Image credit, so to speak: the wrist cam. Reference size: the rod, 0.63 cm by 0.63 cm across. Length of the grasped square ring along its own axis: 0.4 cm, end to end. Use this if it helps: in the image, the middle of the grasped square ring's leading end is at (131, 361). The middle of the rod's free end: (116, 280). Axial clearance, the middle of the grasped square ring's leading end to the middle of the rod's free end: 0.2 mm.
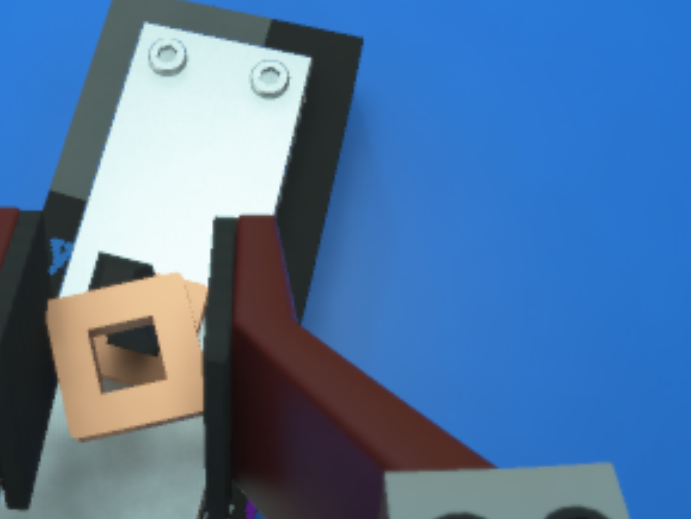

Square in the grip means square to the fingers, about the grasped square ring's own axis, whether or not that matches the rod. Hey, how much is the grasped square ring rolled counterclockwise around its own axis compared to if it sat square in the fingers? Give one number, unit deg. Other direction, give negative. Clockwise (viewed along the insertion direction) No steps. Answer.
15.1
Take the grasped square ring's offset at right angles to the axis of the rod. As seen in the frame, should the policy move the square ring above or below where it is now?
Above
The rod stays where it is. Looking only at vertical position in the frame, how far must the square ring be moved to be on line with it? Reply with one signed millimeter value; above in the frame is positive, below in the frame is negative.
+9.1 mm
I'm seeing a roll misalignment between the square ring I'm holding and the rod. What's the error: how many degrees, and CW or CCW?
27.6° CCW
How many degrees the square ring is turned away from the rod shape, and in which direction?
27.6° counterclockwise
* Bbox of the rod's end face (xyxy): [98, 263, 134, 298]
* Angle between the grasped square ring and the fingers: 51.5°
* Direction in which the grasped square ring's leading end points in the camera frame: [0.02, 0.47, 0.88]
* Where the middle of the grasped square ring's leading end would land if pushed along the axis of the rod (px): (131, 361)
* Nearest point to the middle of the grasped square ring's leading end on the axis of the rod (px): (116, 279)
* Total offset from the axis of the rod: 0.94 cm
